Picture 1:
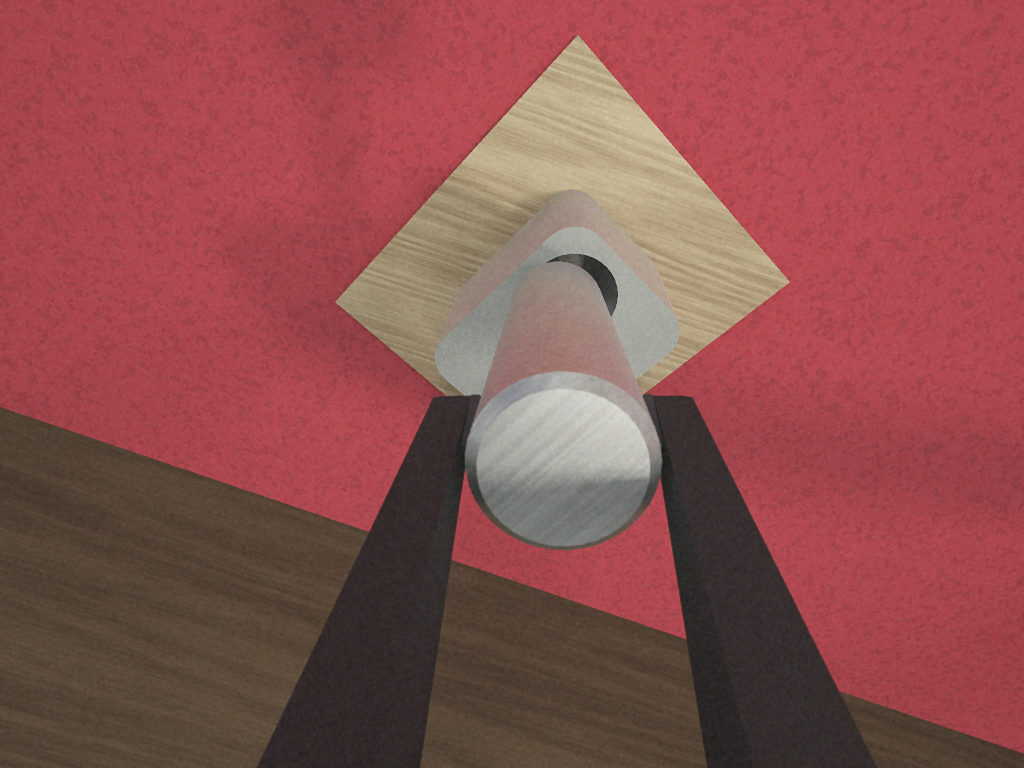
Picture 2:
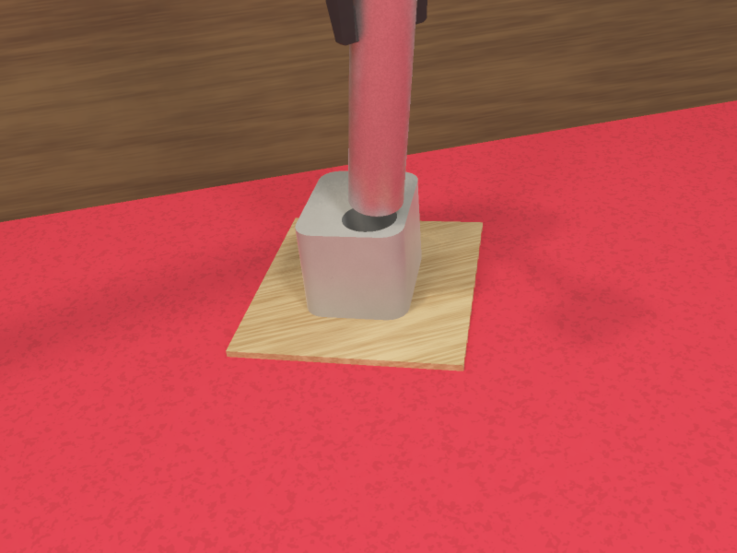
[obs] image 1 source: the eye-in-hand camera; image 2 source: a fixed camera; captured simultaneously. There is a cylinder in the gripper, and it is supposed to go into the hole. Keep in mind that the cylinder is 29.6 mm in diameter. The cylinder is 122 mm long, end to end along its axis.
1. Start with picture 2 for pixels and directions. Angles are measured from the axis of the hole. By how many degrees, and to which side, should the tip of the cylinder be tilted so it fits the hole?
5° to the right
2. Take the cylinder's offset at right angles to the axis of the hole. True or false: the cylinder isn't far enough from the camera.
False
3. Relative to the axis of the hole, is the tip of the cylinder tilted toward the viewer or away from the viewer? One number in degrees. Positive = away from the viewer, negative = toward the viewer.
9
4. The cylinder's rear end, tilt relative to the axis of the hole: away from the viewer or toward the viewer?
Toward
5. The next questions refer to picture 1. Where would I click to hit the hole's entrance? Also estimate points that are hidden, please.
[573, 296]
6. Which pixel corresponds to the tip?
[557, 306]
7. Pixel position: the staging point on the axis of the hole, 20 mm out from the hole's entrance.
[574, 320]
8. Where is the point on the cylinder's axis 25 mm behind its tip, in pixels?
[557, 323]
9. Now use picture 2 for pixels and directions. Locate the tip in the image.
[375, 202]
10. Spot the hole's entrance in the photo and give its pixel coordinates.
[369, 217]
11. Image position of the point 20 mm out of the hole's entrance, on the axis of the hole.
[366, 184]
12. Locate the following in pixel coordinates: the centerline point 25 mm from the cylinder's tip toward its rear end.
[377, 163]
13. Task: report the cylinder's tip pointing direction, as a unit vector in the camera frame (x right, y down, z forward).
[-0.02, 0.73, 0.68]
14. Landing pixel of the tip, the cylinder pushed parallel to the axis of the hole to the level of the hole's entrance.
[376, 214]
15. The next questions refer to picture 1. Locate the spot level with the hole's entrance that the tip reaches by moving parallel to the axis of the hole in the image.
[557, 298]
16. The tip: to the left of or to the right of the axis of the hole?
Left
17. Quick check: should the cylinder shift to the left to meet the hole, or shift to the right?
It should shift to the right.
